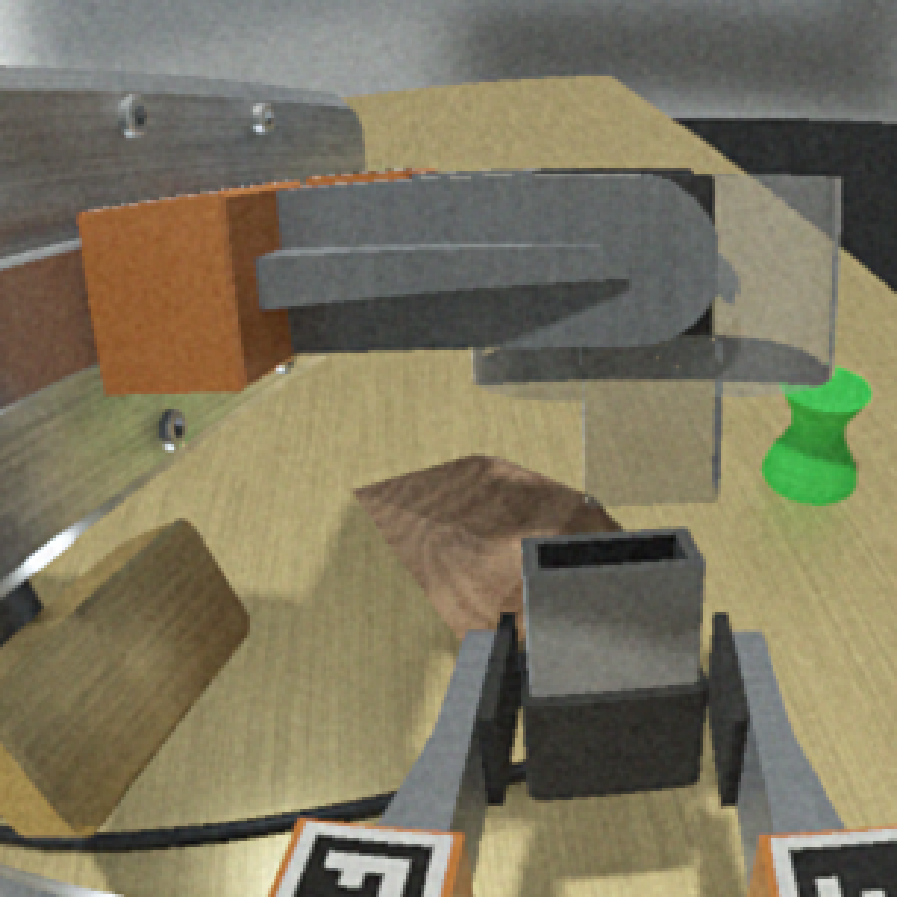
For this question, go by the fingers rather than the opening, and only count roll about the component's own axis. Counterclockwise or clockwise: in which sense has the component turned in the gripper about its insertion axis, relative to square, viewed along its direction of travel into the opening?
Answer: Counterclockwise
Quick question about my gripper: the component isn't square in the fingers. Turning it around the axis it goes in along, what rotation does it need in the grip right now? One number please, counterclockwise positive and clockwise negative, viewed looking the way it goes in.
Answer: -8°
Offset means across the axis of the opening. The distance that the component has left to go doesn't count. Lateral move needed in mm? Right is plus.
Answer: -5 mm
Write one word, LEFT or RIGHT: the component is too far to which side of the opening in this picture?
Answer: RIGHT
